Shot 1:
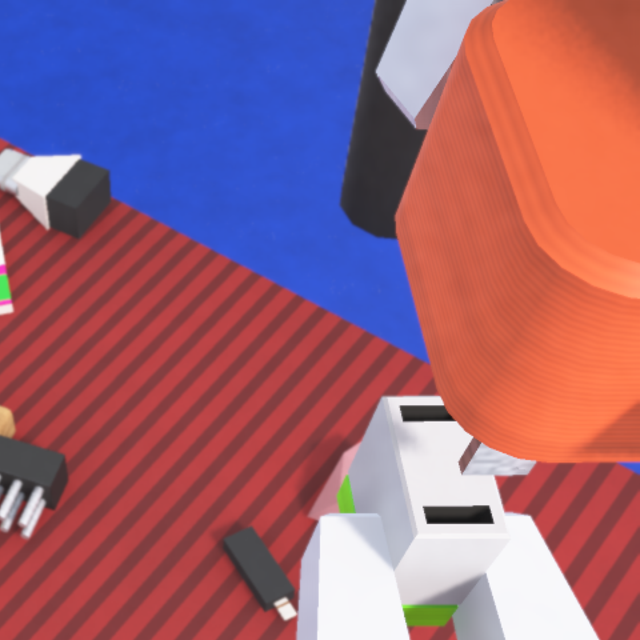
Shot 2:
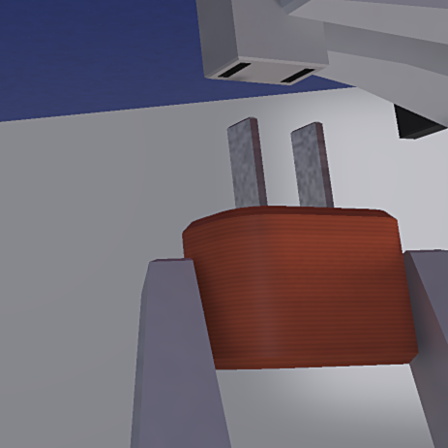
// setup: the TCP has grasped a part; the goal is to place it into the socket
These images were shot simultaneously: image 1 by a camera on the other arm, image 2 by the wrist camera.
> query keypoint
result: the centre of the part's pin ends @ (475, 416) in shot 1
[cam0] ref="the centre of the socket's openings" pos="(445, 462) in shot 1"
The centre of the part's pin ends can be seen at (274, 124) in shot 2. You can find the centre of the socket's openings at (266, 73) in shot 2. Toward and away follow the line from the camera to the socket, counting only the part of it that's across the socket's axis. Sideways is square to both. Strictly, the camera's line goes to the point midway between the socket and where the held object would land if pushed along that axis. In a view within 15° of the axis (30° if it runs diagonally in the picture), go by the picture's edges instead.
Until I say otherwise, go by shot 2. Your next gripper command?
It's lined up and straight, so push it straight in.

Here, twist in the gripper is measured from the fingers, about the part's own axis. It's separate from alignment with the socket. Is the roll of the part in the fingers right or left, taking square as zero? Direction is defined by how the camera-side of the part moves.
Right
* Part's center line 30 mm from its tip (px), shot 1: (600, 205)
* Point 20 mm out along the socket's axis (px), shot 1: (510, 351)
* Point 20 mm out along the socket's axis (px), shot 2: (280, 187)
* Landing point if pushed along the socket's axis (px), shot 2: (267, 72)
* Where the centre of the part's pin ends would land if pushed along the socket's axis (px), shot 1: (448, 462)
